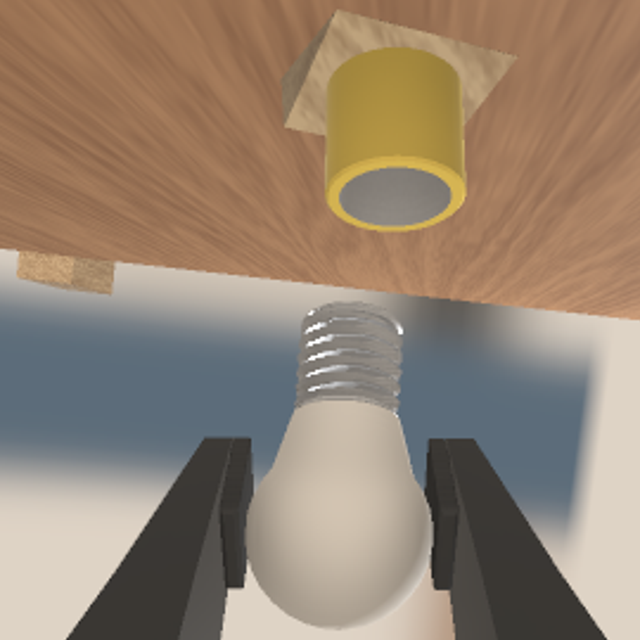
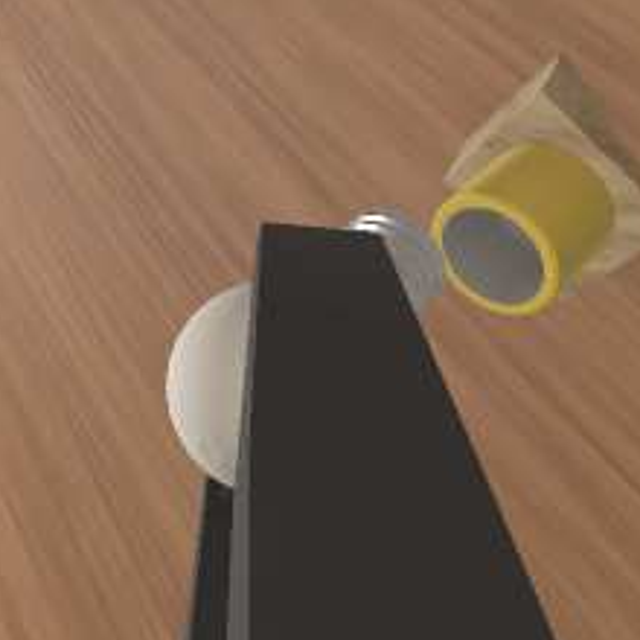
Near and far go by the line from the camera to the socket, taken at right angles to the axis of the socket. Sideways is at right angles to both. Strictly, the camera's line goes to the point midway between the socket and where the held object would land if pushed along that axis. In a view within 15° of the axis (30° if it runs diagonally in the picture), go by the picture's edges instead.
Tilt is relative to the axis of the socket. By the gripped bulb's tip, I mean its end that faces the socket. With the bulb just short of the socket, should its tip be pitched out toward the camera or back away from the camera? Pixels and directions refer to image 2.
Out toward the camera
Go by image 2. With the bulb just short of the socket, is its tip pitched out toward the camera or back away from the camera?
Back away from the camera
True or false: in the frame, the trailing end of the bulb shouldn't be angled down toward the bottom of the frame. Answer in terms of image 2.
True
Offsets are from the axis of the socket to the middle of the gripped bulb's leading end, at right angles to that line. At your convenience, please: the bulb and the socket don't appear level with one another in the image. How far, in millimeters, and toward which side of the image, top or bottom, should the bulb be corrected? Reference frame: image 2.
Toward the bottom, 8.0 mm
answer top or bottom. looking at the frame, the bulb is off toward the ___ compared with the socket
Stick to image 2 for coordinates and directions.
top
